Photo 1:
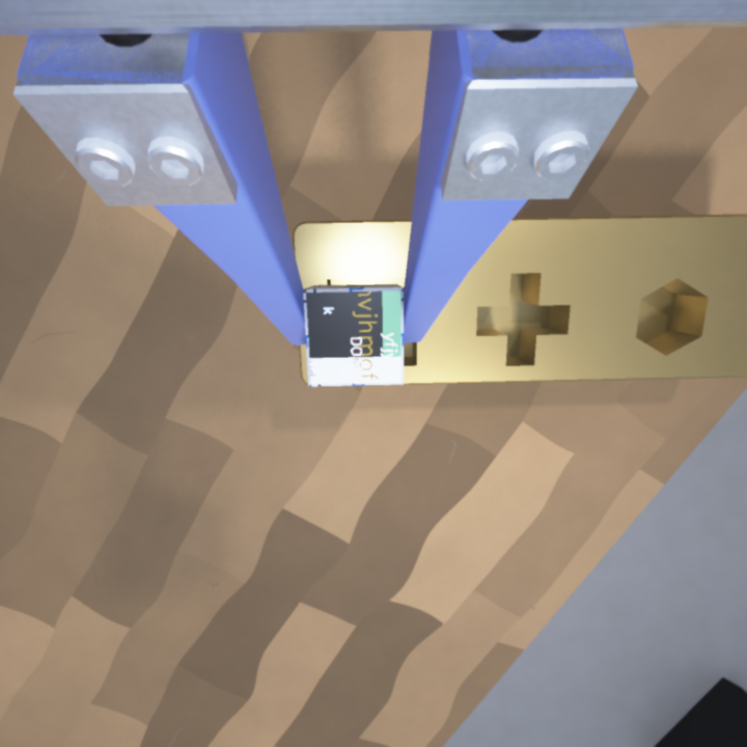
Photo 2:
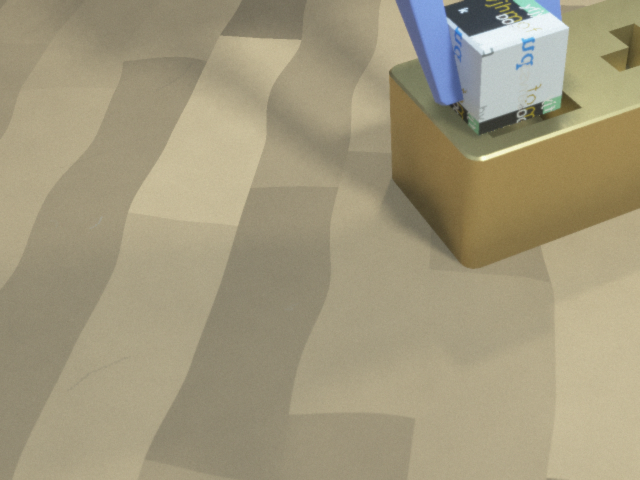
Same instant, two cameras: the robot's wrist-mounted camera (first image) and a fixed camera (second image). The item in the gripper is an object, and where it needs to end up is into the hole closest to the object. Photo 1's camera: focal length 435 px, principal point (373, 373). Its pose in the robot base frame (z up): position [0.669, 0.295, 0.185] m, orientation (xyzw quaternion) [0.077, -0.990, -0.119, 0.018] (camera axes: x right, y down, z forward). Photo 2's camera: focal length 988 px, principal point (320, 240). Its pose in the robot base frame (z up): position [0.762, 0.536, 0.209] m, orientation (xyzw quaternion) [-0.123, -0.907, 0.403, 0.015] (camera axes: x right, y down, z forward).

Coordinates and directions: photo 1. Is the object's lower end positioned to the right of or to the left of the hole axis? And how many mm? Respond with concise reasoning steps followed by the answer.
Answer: Leading end at (356, 325), hole at (373, 323)
Gap along the axis ≈ 0.7 mm
Pushed straight in, it lands at (356, 324)
Its miss has a component of 16.2 px to the left
Scale that way ≈ 3.03 px/mm
Offset = 16.2 / 3.03 = 5.3 mm
Answer: 5.3 mm left

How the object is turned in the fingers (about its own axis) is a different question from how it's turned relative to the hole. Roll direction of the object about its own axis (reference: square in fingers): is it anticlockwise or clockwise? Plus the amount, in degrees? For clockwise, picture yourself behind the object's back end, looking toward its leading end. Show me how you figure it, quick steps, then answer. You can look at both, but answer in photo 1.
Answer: Across its leading end, its midline runs from (319, 325) to (394, 324)
Square in the fingers, that would run from (319, 325) to (394, 324)
So it's rolled about 0°
Answer: 0°

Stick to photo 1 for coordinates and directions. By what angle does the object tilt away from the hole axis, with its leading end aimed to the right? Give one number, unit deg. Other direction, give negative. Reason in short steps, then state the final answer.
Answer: Leading end at (356, 325)
20 mm back along its center line: (355, 334)
If it were straight, that would be at (355, 334)
The difference has a component of 0.0 px to the left
At about 3.52 px/mm, that's 0.0 / 3.52 = 0.0 mm
Its back end leans asin(0.0 / 20) = 0° that way
Answer: 0
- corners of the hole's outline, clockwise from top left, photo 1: (326, 279), (417, 277), (417, 365), (330, 367)
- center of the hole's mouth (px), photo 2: (510, 96)
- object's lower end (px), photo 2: (495, 100)
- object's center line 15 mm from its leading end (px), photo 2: (497, 55)
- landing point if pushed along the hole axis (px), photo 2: (494, 102)

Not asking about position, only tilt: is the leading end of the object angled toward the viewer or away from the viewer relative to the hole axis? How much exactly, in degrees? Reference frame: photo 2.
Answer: 0°
